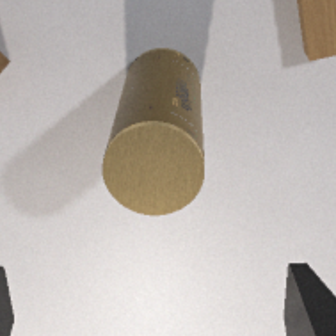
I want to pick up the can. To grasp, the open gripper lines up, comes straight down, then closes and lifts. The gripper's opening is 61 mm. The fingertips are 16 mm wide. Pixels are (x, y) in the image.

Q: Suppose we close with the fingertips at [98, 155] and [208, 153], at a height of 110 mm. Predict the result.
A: It's held firmly, and lifts cleanly.
